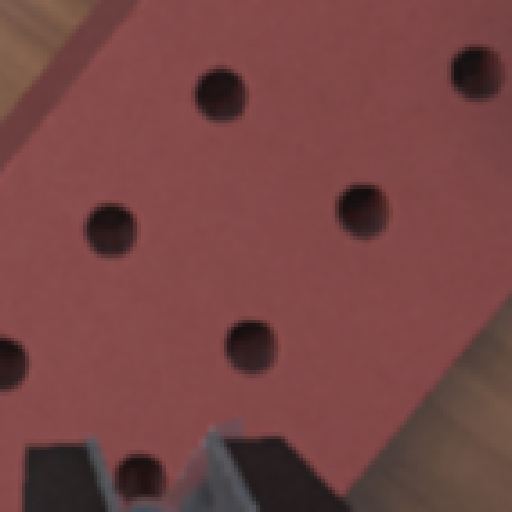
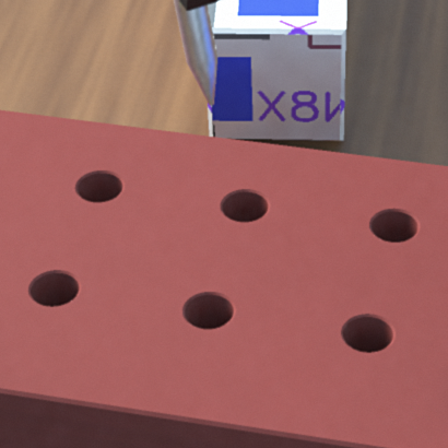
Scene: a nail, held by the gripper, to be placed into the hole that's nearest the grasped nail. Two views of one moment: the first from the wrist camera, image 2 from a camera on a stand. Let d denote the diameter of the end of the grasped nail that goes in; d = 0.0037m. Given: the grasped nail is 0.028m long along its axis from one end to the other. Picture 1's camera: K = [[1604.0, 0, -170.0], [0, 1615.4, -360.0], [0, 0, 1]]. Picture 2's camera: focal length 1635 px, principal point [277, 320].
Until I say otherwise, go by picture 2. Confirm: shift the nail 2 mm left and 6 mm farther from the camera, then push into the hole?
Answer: Not yet. That move goes the wrong way. Tilt the nail's rear end 8 degrees right and 21 degrees closer to the camera, pivoting on its leading end. Move the nail 2 mm left and 6 mm closer to the camera. Then slide it straight in.
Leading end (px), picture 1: [240, 420]
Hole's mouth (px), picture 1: [253, 346]
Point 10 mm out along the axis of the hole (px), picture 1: [266, 385]
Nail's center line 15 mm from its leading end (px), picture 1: [197, 486]
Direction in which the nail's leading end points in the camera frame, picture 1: [0.48, 0.02, 0.87]
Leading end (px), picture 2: [211, 104]
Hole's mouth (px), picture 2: [209, 310]
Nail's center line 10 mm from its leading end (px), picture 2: [194, 22]
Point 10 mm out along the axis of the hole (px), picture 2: [205, 252]
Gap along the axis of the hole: 28 mm
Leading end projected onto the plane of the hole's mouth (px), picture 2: [220, 274]
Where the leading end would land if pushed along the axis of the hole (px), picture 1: [206, 309]
